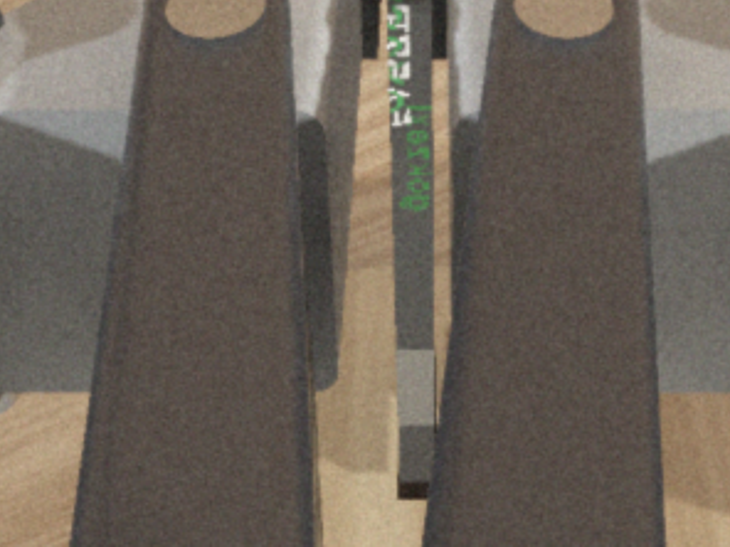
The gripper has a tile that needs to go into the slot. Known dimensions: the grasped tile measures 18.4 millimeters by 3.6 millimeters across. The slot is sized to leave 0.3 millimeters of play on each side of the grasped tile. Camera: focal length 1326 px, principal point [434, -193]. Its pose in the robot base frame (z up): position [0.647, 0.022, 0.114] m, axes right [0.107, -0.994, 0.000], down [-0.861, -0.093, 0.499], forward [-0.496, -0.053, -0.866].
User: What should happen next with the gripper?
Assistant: It's lined up and straight, so push it straight in.
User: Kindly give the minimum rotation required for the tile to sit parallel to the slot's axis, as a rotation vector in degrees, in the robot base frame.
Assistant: [0, 0, 0]
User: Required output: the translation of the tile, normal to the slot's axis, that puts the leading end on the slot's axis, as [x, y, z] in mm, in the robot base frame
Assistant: [0.0, 0.1, 0.0]
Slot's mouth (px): [417, 417]
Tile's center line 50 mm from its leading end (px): [412, 46]
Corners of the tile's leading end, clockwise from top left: [403, 332], [434, 332], [434, 482], [399, 482]
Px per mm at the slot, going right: 9.1
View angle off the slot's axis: 35°
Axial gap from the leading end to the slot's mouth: 2 mm
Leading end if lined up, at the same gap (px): [417, 403]
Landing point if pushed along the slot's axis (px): [418, 417]
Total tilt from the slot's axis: 0°
